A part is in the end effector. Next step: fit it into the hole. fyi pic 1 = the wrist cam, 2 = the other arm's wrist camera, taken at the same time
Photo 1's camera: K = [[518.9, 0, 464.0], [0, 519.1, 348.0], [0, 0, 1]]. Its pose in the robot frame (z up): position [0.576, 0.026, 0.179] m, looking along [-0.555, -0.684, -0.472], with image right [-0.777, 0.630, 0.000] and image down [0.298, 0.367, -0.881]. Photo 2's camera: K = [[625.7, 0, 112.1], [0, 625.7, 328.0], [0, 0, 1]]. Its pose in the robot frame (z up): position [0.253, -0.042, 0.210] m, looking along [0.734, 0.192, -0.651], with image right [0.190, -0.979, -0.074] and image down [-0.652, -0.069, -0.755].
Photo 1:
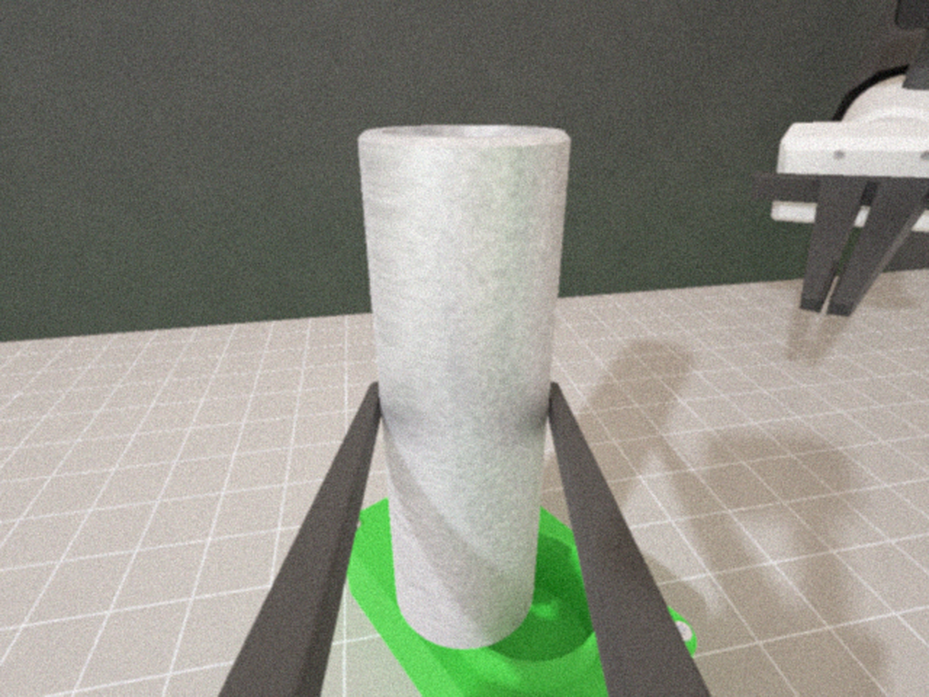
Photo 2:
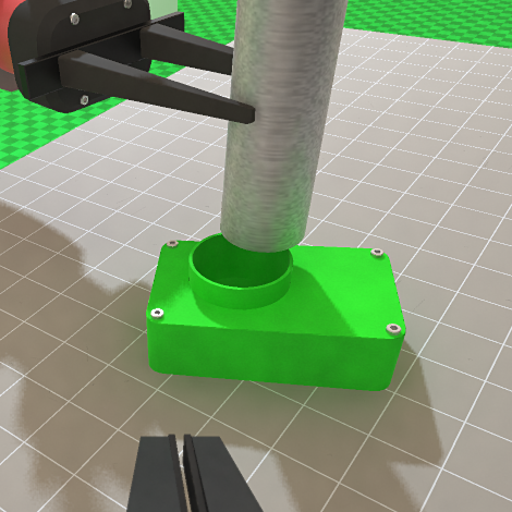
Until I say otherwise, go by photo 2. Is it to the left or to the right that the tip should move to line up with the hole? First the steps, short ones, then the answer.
Tip at (262, 228), hole at (240, 258)
Gap along the axis ≈ 6.3 mm
Pushed straight in, it lands at (261, 239)
Its miss has a component of 19.1 px to the right
Scale that way ≈ 2.18 px/mm
Offset = 19.1 / 2.18 = 8.8 mm
=> Left
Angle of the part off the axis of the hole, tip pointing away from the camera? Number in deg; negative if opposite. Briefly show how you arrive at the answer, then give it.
If it were straight, the part would be seen about 58° from end-on
It's seen about 57° from end-on
Its top leans 58 - 57 = 1° nearer to the camera, so its tip points further from the camera
=> +1
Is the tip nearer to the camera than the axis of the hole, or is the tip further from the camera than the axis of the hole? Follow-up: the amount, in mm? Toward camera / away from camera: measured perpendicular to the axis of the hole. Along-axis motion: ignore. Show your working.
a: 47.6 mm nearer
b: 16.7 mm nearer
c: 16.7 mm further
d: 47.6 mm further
Photo 2: tip at (262, 228), hole at (240, 258)
Photo 1: tip at (464, 584), hole at (526, 588)
Let g be the gap along the axis, d the offset away from photo 2's camera, and s the offset to the right in photo 2
s ≈ 8.7 mm
In photo 2 it looks 14.6 mm out along the axis: 0.82 g + 0.57 d - 0.01 s = 14.6
In photo 1 it looks -1.4 mm out along the axis: 0.61 g - 0.59 d + 0.53 s = -1.4
Solving: g = 6.3 mm, d = 16.7 mm
=> c
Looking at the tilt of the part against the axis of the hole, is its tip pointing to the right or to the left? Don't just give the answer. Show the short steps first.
Tip at (262, 228)
50 mm back along its center line: (275, 126)
If it were straight, that would be at (271, 125)
The difference has a component of 3.5 px to the right
At about 2.46 px/mm, that's 3.5 / 2.46 = 1.4 mm
Its top leans asin(1.4 / 50) = 2° that way, so its tip points to the left
=> Left
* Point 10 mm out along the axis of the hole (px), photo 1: (528, 565)
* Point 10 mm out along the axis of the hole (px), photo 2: (241, 240)
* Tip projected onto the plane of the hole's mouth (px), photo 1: (464, 598)
